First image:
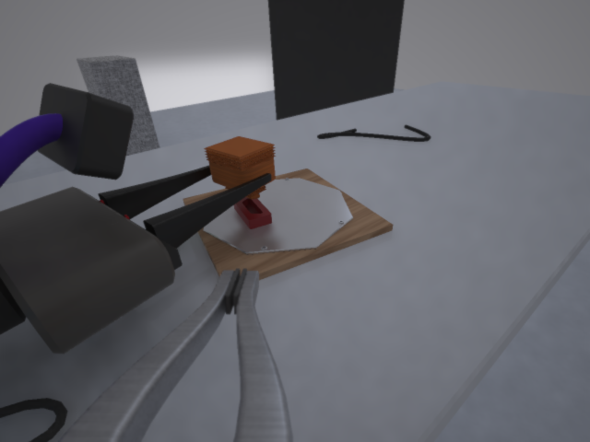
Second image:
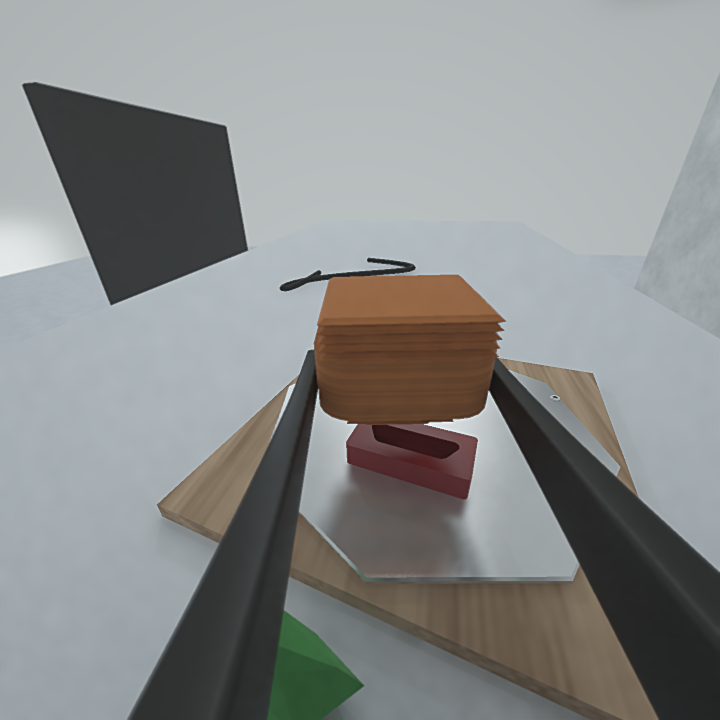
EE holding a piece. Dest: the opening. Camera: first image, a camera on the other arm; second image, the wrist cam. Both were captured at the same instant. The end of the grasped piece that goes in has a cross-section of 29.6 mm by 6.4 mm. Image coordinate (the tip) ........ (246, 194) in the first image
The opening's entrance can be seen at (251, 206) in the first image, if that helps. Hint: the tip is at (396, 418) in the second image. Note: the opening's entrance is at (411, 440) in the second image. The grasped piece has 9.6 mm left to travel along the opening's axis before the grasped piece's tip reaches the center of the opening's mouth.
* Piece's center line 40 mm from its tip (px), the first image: (240, 152)
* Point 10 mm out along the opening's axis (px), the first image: (250, 196)
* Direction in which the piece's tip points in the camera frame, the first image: [0.04, 0.85, 0.53]
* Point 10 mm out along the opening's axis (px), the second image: (413, 419)
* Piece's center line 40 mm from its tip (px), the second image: (401, 313)
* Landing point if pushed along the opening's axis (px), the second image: (395, 439)
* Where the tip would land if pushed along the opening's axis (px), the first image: (247, 204)
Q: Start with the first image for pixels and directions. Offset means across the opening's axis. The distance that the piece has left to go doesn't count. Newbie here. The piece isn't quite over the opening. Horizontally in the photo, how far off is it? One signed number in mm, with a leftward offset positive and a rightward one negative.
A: +3 mm
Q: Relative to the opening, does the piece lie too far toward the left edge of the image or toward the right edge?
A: It lies too far toward the left edge.
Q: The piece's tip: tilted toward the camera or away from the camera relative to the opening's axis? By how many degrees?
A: 0 deg
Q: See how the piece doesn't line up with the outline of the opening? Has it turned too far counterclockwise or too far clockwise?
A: counterclockwise
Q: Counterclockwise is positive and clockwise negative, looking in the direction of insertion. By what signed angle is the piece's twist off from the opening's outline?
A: +23°
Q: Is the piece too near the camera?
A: No
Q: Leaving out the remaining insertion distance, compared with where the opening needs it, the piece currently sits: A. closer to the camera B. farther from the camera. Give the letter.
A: B
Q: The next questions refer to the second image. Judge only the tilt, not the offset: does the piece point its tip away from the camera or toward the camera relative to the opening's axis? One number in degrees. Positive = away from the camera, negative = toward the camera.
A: 0
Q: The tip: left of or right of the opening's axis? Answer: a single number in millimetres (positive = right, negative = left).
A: -6
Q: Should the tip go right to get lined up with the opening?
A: Yes
